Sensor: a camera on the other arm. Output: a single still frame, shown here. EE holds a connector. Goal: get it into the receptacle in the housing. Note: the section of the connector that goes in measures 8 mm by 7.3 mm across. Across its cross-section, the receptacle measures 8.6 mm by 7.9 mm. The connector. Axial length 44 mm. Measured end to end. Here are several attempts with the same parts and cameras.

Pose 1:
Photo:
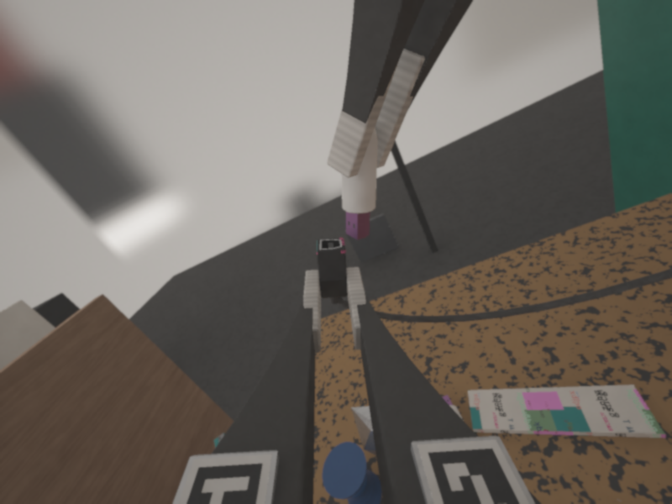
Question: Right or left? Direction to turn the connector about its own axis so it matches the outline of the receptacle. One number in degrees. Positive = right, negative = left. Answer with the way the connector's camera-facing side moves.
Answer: -30
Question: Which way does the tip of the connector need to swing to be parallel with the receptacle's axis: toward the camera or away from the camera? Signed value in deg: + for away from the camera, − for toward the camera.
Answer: -2
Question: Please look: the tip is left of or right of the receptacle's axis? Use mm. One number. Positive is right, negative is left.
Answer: 12.0
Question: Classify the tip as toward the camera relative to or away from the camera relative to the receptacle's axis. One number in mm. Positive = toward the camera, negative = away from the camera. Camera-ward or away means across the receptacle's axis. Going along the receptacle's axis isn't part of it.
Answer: -2.6
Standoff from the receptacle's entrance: 2.5 mm

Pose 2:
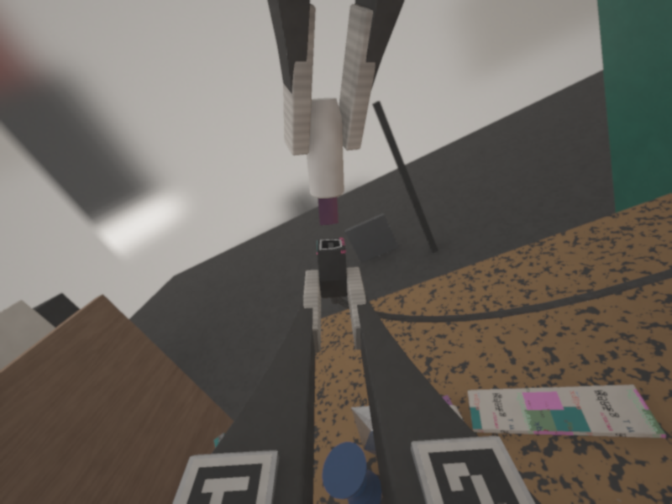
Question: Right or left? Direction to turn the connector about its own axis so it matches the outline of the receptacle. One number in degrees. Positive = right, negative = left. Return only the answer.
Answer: 1
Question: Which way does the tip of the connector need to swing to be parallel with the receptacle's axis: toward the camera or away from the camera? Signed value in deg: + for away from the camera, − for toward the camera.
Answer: -6
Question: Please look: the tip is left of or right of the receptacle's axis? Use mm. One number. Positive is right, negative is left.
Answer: 0.0
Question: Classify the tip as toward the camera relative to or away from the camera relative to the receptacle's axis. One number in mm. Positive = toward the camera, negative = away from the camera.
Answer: 1.4
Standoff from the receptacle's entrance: 11.0 mm

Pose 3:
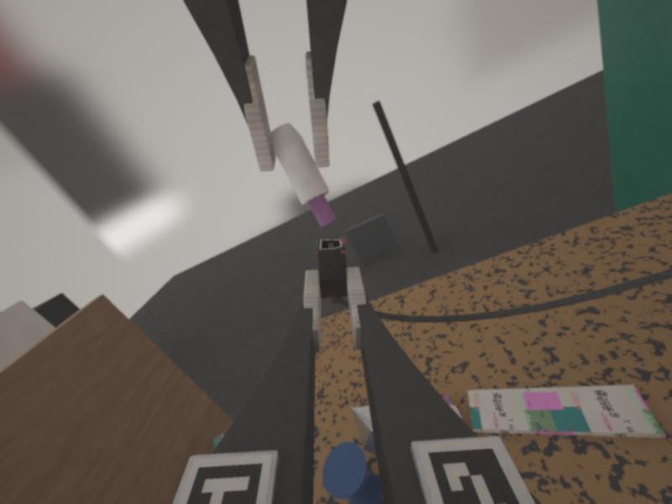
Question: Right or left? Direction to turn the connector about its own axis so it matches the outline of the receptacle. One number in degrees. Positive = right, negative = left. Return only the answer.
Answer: -2
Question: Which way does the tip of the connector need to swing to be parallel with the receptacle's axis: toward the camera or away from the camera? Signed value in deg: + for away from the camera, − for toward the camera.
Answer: 20
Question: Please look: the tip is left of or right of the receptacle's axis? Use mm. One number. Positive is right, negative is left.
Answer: 0.0
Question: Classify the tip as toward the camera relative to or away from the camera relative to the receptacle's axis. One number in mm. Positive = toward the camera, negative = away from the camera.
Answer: -4.4
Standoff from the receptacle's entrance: 7.6 mm

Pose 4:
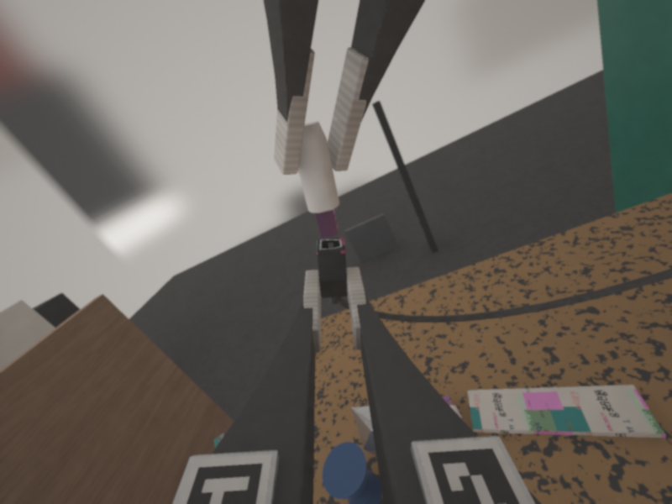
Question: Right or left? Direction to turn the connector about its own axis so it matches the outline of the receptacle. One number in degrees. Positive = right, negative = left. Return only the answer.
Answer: 3
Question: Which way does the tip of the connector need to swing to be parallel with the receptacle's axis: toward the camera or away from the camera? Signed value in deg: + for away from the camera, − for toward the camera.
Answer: -3
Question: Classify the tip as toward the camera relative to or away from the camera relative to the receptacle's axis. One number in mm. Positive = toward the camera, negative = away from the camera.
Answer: -3.6
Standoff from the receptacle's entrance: 3.8 mm

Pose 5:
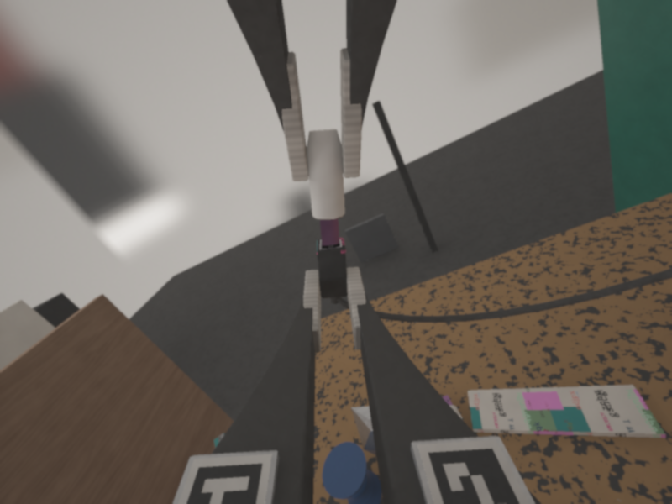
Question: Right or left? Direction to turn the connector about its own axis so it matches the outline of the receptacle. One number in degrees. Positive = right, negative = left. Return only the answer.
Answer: 0
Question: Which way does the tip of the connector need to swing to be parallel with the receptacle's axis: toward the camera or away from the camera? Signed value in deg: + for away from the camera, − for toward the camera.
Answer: 0
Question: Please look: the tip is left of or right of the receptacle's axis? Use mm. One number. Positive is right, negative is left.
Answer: 0.0
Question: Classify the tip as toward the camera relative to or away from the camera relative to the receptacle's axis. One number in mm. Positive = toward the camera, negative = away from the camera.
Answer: 0.0
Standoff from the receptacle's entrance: 1.2 mm

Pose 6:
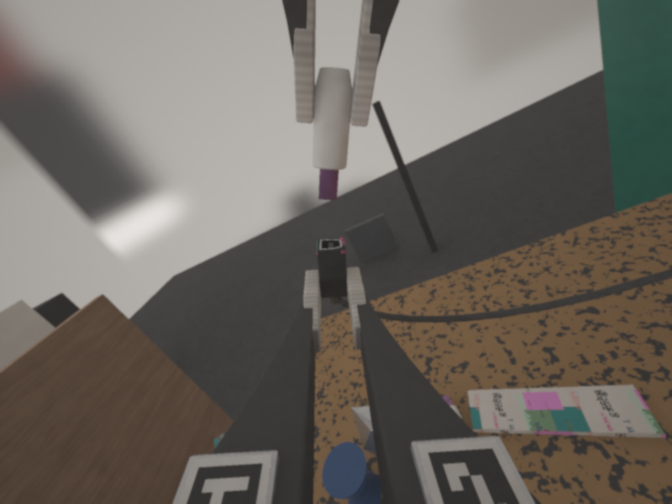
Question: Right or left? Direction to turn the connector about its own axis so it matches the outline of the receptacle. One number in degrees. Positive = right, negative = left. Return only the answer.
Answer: 1
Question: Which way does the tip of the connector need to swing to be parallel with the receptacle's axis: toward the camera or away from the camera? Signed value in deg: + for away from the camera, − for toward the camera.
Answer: -1
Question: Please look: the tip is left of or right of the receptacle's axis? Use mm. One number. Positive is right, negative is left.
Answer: 0.1
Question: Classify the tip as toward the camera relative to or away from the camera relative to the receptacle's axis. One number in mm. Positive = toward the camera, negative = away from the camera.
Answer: -1.8
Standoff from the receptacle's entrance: 19.9 mm

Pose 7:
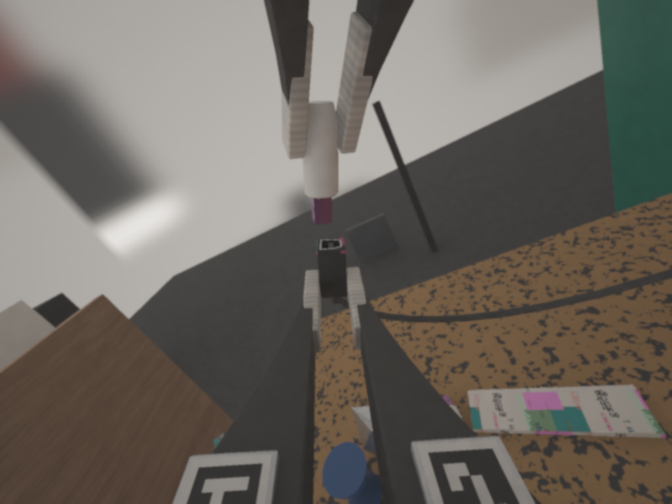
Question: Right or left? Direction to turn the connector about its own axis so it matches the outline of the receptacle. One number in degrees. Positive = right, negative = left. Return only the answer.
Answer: -9
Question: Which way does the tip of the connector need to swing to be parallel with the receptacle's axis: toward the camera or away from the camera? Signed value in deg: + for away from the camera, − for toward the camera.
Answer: -6
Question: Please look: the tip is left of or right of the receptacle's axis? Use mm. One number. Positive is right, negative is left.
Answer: -2.8
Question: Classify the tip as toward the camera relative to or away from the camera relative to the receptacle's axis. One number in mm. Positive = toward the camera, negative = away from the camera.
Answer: -1.5
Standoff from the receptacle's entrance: 10.4 mm

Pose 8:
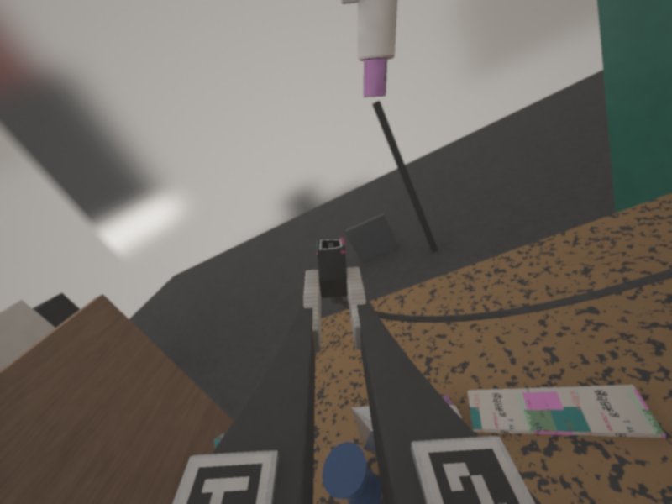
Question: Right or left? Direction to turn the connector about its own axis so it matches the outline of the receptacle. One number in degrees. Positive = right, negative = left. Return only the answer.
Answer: 21
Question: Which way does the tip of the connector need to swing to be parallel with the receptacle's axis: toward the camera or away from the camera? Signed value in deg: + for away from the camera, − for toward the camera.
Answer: -3
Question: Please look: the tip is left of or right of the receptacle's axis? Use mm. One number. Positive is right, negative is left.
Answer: 19.6
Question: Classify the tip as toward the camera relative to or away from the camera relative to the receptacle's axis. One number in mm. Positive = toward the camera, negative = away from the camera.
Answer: -13.7
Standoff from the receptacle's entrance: 55.0 mm
